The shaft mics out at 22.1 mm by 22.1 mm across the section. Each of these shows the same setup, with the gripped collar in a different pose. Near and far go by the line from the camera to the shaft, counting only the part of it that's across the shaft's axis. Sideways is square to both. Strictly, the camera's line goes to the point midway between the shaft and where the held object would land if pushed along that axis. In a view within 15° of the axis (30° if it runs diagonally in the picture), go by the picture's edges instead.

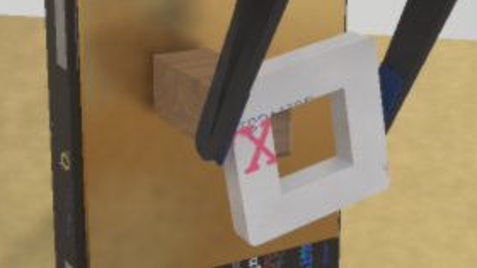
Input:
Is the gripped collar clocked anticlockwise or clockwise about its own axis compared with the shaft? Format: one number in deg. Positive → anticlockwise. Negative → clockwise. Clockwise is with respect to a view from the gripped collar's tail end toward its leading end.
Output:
+10
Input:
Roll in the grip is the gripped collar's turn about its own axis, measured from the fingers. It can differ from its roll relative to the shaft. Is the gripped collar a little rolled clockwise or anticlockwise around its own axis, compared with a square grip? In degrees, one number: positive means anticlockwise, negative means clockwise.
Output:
+16
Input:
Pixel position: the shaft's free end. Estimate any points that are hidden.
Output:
(265, 129)
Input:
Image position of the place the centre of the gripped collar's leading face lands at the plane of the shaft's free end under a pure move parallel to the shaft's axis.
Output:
(280, 122)

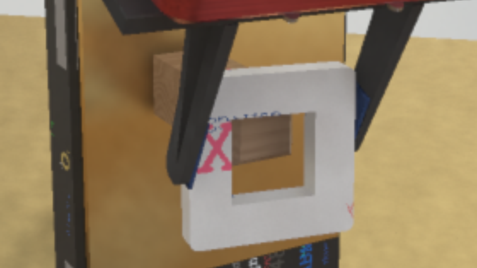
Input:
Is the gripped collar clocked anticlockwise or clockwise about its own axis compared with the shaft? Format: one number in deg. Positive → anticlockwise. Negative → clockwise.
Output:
-1
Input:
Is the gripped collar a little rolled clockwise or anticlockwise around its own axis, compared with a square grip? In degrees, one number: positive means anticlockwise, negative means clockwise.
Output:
0
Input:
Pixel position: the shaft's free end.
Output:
(265, 129)
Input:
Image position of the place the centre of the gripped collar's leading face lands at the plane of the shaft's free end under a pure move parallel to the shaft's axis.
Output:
(253, 143)

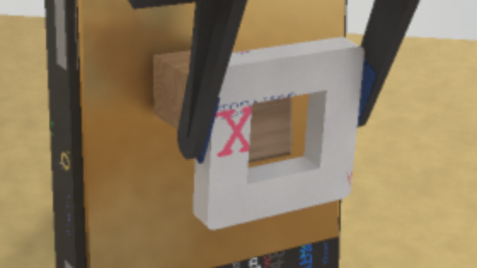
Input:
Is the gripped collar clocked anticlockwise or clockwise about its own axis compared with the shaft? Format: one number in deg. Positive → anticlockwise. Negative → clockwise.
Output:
0
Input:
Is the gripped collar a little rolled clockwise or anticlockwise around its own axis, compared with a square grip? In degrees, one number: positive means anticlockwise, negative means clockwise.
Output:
0
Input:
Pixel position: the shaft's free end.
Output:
(265, 129)
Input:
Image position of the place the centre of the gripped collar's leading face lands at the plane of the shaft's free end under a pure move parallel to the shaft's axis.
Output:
(266, 122)

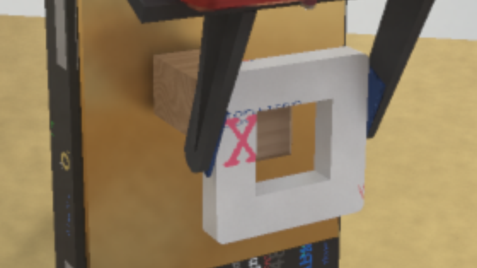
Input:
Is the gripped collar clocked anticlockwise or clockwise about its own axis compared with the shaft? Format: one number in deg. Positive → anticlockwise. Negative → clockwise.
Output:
0
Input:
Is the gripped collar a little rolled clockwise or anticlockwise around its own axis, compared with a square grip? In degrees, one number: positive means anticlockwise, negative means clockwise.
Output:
0
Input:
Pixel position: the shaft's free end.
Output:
(265, 129)
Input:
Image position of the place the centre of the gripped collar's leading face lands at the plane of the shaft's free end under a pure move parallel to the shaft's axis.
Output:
(265, 129)

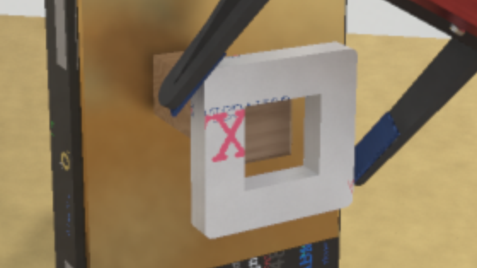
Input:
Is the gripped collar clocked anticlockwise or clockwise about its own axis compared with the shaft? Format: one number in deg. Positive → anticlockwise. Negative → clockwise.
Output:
0
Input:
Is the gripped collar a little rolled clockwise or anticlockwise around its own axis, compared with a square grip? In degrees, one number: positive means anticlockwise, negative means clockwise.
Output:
+29
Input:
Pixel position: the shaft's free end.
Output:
(265, 129)
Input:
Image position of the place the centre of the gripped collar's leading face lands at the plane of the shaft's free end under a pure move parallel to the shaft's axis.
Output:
(259, 128)

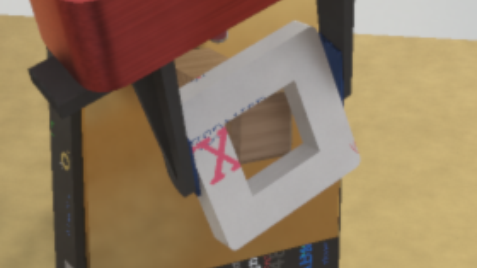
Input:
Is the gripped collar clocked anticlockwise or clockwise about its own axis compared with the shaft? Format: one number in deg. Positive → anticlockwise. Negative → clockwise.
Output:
+21
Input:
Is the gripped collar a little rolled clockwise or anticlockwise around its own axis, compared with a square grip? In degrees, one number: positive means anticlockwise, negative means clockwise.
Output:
0
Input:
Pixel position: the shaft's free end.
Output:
(265, 129)
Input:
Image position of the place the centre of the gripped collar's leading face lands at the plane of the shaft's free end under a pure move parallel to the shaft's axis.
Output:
(254, 128)
